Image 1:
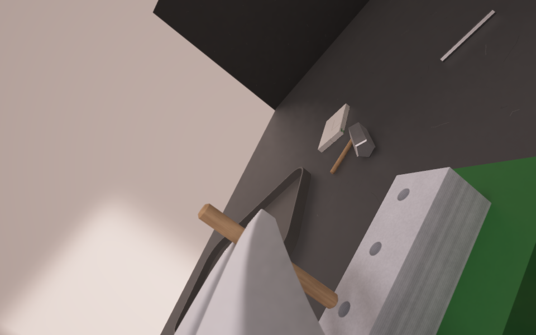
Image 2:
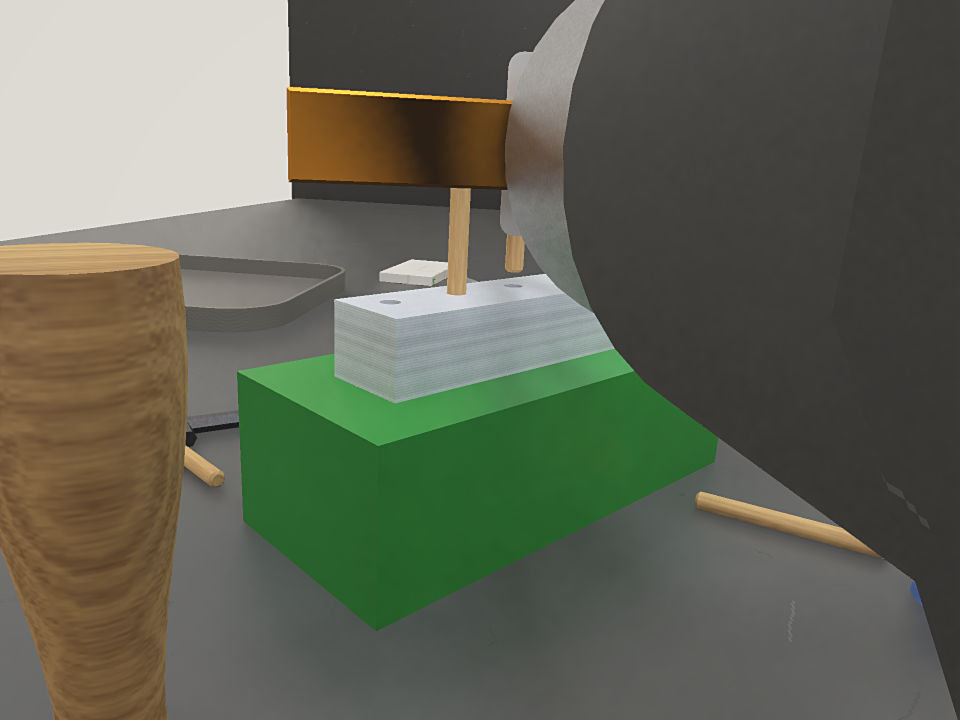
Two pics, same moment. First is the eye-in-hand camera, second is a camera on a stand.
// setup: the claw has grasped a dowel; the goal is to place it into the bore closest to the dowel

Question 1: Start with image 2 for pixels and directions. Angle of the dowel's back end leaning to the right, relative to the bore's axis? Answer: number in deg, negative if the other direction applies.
0.1
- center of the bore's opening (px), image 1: (344, 309)
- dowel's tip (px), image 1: (334, 302)
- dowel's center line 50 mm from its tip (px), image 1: (202, 210)
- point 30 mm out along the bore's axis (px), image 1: (269, 256)
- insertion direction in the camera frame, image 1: [0.78, 0.59, 0.18]
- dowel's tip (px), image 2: (513, 271)
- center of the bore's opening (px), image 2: (513, 285)
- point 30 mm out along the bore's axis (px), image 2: (519, 178)
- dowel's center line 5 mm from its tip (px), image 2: (514, 254)
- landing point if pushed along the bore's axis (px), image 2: (512, 285)
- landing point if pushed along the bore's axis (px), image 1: (343, 309)
